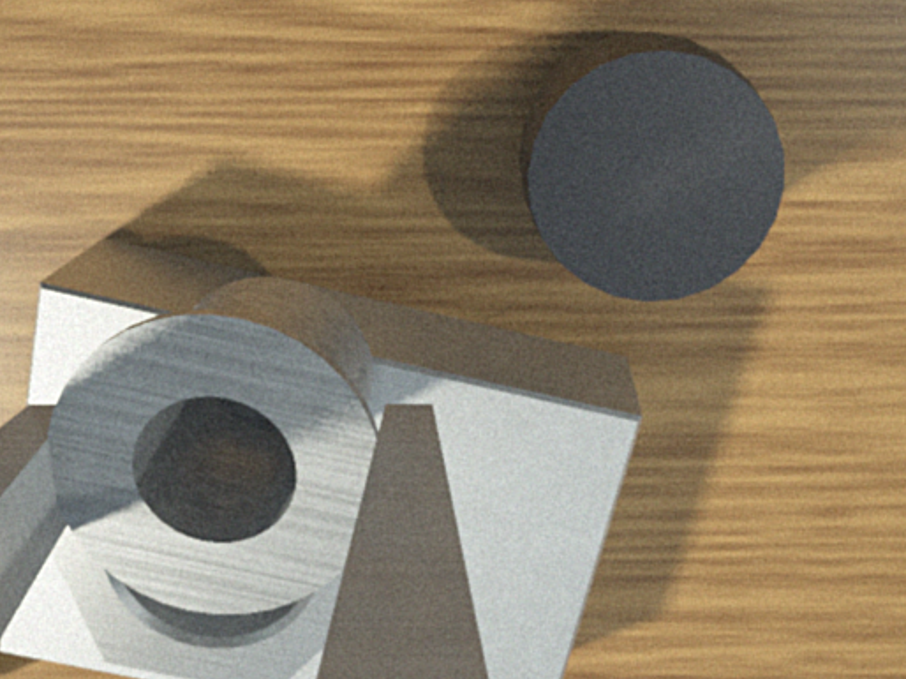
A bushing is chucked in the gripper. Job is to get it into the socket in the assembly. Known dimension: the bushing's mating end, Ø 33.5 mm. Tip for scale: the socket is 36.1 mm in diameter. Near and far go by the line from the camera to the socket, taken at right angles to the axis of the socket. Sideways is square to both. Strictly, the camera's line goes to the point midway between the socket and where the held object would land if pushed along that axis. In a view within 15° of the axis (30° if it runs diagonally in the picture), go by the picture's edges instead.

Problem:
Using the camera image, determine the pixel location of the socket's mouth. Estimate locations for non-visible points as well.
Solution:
(210, 556)
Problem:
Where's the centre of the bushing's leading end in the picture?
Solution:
(273, 371)
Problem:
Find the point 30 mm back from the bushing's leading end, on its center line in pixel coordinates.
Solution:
(221, 460)
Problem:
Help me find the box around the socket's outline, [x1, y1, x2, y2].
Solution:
[108, 466, 312, 641]
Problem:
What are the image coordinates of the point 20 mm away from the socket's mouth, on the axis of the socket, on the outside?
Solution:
(172, 631)
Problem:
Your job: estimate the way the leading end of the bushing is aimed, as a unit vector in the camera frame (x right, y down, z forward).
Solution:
[0.00, -0.28, 0.96]
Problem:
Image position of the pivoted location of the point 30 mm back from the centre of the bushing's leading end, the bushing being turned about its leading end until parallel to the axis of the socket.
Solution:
(221, 460)
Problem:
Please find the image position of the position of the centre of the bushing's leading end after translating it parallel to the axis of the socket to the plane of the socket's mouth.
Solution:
(273, 371)
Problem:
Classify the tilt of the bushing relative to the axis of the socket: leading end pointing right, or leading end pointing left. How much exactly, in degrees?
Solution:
0°
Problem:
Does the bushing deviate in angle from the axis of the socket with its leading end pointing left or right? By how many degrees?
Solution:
0°
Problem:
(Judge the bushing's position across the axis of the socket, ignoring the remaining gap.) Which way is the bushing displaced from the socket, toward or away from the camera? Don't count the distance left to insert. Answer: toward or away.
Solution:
toward
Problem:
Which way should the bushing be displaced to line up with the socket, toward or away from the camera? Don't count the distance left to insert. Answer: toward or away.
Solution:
away
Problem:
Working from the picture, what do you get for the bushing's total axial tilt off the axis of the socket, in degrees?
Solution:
0°
